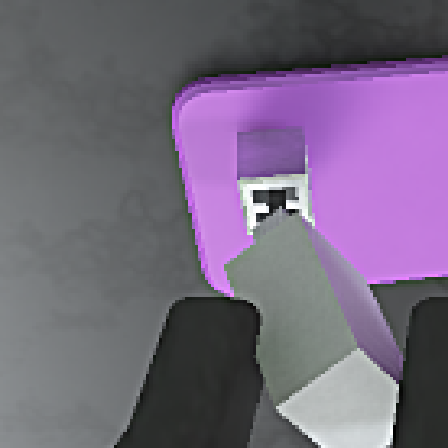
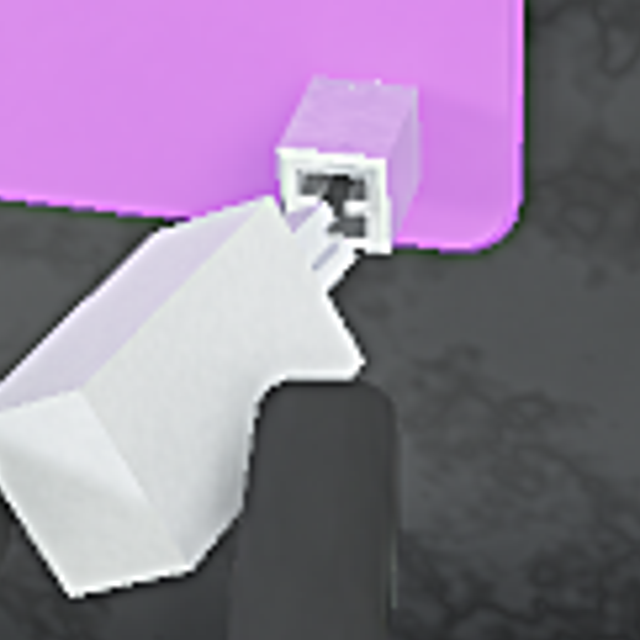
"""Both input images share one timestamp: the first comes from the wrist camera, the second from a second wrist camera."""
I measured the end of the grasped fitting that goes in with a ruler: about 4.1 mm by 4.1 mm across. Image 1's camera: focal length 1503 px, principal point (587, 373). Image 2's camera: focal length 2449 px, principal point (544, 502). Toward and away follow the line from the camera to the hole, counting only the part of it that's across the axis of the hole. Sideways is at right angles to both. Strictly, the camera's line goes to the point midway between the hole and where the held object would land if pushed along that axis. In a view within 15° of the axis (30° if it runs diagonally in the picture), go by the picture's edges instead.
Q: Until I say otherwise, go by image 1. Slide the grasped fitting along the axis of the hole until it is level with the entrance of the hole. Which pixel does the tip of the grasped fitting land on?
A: (277, 207)
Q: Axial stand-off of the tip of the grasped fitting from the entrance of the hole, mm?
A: 3.9 mm
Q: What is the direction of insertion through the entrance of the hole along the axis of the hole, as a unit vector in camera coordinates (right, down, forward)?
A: [-0.18, -0.65, 0.74]
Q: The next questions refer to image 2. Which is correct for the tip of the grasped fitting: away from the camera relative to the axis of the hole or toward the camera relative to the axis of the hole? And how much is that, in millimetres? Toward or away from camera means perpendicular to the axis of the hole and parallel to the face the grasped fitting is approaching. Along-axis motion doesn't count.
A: toward, 0.1 mm
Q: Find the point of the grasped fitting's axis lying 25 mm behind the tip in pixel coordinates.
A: (114, 453)
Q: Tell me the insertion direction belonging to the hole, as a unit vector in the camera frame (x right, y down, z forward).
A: [0.18, -0.62, 0.77]
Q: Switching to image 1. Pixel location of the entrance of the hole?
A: (276, 206)
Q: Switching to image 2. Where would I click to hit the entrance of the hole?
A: (332, 204)
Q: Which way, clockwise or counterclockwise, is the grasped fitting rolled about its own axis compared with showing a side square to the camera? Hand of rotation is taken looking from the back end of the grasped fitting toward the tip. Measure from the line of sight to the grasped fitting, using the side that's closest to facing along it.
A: clockwise
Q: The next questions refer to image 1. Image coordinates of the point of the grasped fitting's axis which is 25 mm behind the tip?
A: (342, 382)
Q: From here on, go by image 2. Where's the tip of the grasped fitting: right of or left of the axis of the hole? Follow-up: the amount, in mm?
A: left, 0.1 mm
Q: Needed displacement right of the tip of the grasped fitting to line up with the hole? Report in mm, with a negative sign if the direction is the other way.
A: 0.1
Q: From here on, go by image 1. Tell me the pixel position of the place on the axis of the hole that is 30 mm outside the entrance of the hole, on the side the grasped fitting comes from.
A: (285, 394)
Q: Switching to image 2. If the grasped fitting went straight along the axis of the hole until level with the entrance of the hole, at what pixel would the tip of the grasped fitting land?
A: (331, 203)
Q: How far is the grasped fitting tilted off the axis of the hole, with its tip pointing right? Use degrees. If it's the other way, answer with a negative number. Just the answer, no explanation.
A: 11.4
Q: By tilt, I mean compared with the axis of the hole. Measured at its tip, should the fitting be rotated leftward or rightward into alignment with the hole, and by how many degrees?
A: Leftward, 11.4°
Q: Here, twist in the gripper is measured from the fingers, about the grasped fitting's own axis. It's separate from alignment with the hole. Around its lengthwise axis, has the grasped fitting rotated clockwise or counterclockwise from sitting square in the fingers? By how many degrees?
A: counterclockwise, 29.1 degrees
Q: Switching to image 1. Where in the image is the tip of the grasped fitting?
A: (278, 229)
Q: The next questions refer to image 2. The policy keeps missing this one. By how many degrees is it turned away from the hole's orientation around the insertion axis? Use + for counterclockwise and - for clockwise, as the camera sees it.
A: 29.6°
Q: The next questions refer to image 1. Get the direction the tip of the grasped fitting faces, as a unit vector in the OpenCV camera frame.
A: [-0.38, -0.63, 0.68]
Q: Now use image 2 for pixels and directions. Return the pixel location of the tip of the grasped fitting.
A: (316, 236)
